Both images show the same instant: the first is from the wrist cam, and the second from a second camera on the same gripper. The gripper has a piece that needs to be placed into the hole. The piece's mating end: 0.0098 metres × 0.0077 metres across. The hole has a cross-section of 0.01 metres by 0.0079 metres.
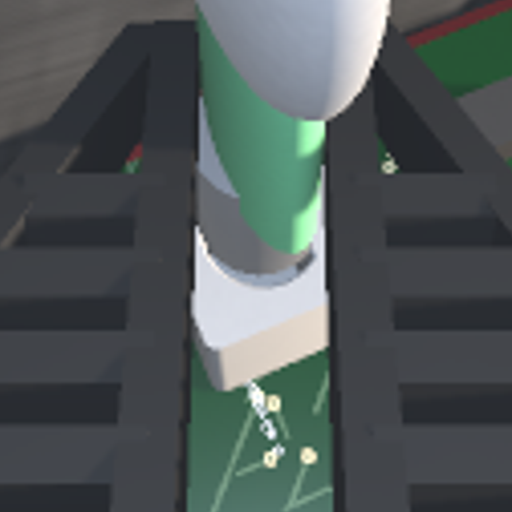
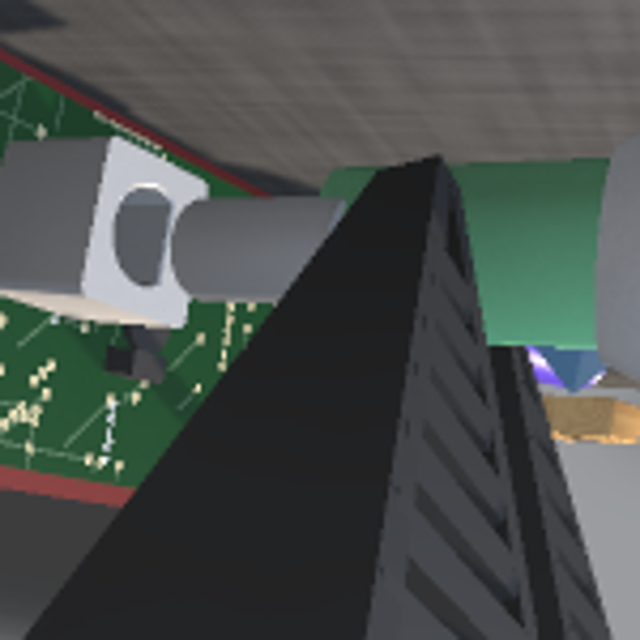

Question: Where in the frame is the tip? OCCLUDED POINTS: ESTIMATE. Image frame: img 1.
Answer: [259, 215]

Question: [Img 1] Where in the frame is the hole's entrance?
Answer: [262, 225]

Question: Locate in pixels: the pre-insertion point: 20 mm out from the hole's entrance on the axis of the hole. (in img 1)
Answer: [259, 139]

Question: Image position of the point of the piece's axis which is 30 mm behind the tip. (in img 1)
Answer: [259, 55]

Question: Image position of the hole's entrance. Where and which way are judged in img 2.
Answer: [148, 235]

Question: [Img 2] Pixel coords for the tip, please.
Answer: [200, 249]

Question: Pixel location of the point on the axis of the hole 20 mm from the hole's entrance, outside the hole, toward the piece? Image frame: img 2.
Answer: [315, 238]

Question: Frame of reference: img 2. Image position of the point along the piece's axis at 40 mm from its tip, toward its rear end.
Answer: [605, 250]

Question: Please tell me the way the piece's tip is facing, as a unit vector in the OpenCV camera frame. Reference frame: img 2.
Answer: [-0.90, 0.08, 0.43]

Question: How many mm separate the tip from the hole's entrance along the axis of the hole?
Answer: 7.6 mm

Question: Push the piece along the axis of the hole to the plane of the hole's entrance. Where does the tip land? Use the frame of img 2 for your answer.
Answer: [141, 247]

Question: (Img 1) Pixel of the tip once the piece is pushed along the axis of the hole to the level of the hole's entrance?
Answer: [260, 245]

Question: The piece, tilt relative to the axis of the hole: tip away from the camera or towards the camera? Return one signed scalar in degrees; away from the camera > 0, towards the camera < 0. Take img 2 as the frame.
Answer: -1

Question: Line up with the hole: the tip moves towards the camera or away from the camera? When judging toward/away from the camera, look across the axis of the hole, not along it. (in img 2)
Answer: Away

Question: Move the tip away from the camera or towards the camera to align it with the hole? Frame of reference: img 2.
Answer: Away

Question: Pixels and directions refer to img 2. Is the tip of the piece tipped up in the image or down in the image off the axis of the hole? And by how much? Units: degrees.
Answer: 0°

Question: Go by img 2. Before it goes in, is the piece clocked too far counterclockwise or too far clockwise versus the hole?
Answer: clockwise
